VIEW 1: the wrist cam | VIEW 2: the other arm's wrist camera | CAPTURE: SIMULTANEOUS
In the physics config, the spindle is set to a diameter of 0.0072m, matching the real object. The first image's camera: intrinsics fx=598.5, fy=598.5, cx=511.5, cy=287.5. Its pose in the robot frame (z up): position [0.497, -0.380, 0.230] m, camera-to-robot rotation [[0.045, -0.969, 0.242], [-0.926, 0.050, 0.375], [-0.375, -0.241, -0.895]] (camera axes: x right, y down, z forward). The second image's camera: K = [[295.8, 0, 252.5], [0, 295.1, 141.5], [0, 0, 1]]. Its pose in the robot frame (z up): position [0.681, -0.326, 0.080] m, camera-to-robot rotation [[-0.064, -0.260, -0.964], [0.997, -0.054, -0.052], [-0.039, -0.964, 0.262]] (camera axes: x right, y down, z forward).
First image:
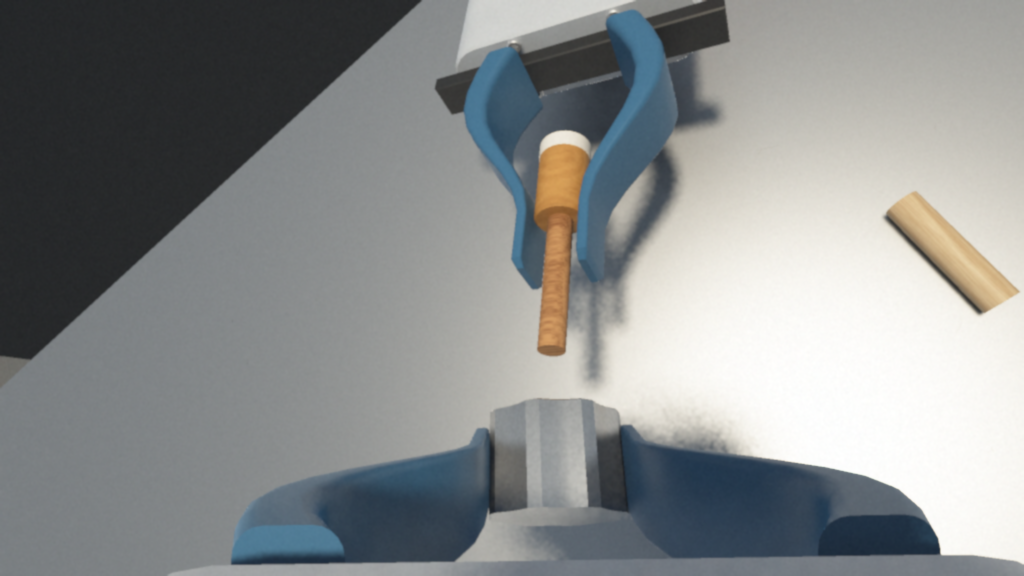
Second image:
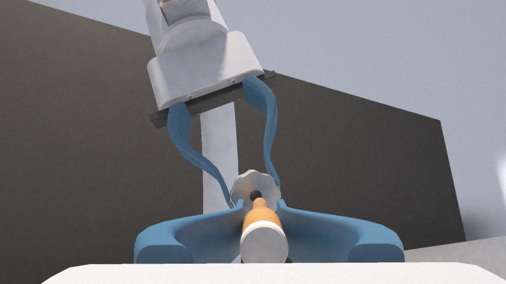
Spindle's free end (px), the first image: [551, 350]
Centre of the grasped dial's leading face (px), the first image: [552, 417]
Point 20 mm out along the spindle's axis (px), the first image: [545, 429]
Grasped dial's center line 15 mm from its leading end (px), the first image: [555, 484]
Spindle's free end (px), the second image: [259, 204]
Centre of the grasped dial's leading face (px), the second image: [255, 196]
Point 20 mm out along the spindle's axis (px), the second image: [259, 197]
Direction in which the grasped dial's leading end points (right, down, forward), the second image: [0.09, -0.06, -0.99]
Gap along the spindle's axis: 18 mm
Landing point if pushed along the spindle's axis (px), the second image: [256, 202]
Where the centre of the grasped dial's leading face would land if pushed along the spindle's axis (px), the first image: [557, 348]
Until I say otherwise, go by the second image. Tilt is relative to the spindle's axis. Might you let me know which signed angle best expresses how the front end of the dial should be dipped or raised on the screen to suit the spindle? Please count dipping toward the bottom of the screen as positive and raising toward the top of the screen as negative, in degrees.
+3.4°
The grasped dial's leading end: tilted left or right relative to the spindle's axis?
Right
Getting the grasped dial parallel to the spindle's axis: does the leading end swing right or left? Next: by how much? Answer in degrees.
5.2° left
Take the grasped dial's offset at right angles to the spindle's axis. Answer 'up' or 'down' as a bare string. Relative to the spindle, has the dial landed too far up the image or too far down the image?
up
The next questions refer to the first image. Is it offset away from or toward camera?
Toward
